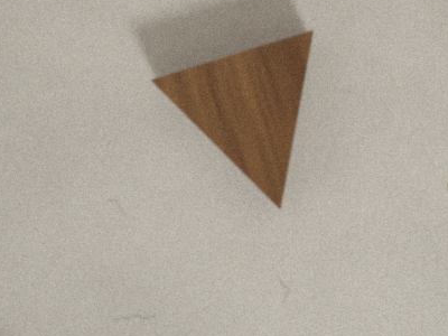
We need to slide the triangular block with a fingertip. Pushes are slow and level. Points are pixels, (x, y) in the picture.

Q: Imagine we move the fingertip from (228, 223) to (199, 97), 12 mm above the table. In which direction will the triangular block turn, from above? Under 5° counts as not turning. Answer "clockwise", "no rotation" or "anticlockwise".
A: clockwise
